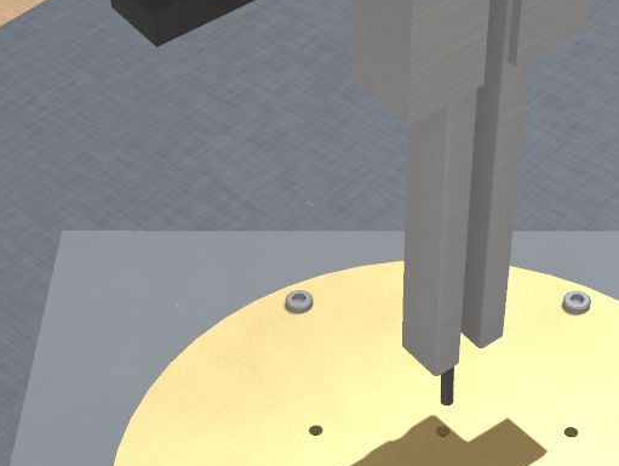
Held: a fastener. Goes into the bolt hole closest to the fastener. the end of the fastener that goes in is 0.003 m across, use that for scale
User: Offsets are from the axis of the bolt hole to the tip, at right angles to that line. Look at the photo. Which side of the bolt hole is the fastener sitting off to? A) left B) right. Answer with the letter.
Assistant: B

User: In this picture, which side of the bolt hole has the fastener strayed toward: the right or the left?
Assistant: It has strayed toward the right.

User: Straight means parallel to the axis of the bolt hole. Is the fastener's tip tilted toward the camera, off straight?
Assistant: Yes.

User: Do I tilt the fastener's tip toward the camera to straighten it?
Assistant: No.

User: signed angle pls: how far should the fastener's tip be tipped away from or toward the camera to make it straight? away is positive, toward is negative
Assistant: +8°
